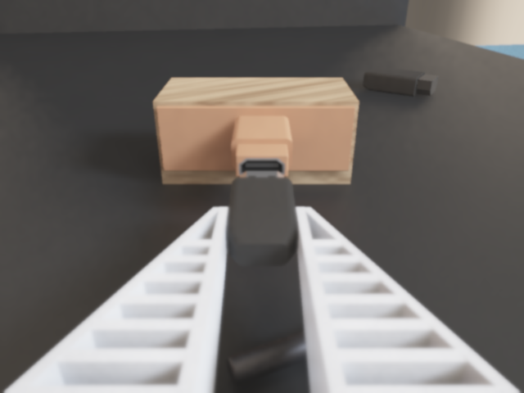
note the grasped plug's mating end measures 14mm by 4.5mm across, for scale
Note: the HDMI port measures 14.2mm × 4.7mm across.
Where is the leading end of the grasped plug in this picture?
[261, 177]

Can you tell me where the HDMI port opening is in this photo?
[261, 166]

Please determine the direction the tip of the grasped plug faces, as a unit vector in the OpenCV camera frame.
[0.00, -0.48, 0.88]

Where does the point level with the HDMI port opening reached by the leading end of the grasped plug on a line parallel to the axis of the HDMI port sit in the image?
[261, 166]

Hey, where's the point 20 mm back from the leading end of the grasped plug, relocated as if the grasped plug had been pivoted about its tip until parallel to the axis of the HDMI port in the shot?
[261, 208]

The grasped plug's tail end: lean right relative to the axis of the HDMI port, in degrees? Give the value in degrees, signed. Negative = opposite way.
0
